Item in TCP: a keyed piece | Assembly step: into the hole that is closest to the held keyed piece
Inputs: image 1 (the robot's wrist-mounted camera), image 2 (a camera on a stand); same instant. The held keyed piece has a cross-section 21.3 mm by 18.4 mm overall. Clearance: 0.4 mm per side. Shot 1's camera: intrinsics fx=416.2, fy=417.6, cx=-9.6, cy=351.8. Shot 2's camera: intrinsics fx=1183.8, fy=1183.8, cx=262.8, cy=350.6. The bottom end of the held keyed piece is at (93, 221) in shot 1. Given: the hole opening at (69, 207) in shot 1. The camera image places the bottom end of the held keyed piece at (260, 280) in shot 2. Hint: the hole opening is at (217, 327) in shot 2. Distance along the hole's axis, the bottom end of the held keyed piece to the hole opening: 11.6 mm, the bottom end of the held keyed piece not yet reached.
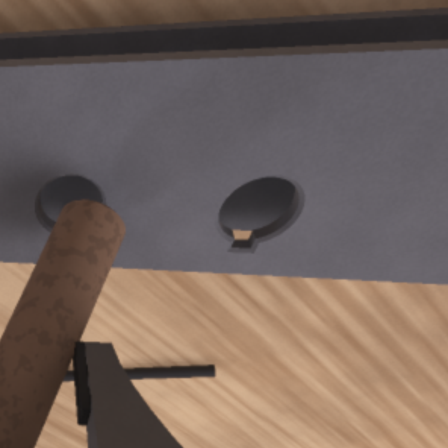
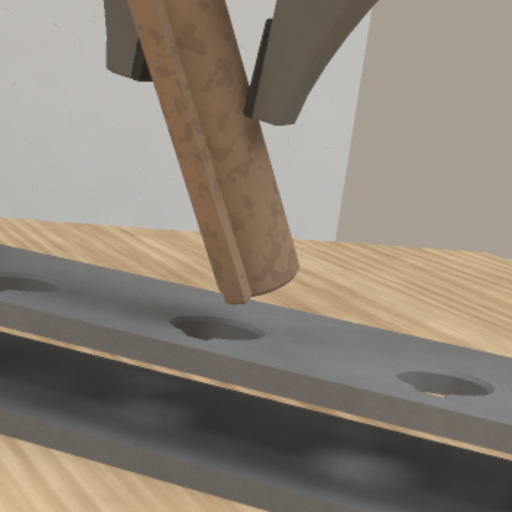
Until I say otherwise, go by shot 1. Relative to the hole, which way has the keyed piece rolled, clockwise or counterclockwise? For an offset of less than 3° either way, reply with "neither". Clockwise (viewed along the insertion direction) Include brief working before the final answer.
Across its leading end, its midline runs from (65, 213) to (122, 229)
Matched to the hole, that would run from (65, 214) to (122, 228)
So it's rolled about 2° clockwise
Answer: neither
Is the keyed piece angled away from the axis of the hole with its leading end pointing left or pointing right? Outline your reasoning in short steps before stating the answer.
Leading end at (93, 221)
50 mm back along its center line: (19, 385)
If it were straight, that would be at (83, 364)
The difference has a component of 63.5 px left
At about 4.56 px/mm, that's 63.5 / 4.56 = 13.9 mm
Its rear end leans asin(13.9 / 50) = 16° that way, so its leading end points right
Answer: Right
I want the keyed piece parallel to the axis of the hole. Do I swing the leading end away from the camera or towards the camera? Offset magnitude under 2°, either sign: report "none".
Away
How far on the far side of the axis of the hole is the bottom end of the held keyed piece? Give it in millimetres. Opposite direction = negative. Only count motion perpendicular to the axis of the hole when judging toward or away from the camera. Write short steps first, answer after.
Shot 1: leading end at (93, 221), hole at (69, 207)
Shot 2: leading end at (260, 280), hole at (217, 327)
Let g be the gap along the axis, d the offset away from shot 1's camera, and s the offset to the right in shot 1
s ≈ 7.0 mm
In shot 1 it looks 2.9 mm out along the axis: 0.52 g + 0.85 d - 0.04 s = 2.9
In shot 2 it looks 11.3 mm out along the axis: 0.98 g - 0.2 d - 0.09 s = 11.3
Solving: g = 11.5 mm, d = -3.3 mm
Answer: -3.3
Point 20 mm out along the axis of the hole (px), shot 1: (64, 248)
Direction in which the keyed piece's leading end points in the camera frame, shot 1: [0.42, -0.88, 0.24]
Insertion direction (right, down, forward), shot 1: [0.19, -0.76, 0.62]
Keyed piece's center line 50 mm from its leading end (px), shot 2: (193, 56)
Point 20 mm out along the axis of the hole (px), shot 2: (229, 237)
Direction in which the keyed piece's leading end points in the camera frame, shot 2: [0.27, 0.87, 0.42]
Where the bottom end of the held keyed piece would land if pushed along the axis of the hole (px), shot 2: (252, 332)
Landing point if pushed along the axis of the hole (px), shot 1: (95, 198)
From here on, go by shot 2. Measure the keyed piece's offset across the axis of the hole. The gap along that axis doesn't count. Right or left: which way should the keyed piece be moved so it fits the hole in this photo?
left
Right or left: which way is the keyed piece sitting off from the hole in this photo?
right
